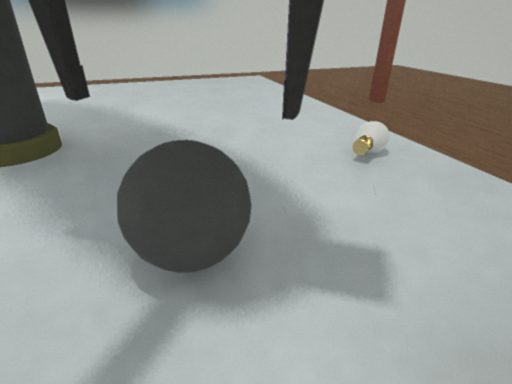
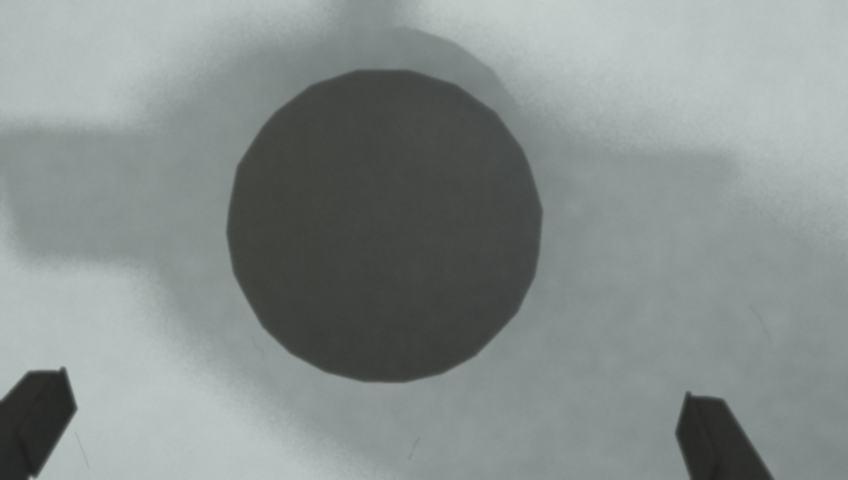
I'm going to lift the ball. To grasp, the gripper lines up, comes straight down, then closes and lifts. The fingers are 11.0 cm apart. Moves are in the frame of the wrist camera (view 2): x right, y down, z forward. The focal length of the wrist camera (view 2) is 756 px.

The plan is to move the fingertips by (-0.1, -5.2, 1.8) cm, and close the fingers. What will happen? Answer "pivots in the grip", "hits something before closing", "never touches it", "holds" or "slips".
slips

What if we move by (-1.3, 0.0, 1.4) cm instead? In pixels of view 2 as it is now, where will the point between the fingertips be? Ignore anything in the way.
(312, 383)

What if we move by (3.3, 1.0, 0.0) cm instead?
(556, 456)

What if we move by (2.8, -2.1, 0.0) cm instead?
(531, 282)

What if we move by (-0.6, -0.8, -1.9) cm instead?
(327, 375)

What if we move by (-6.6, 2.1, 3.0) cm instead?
(84, 468)

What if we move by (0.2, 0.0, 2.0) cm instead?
(390, 379)
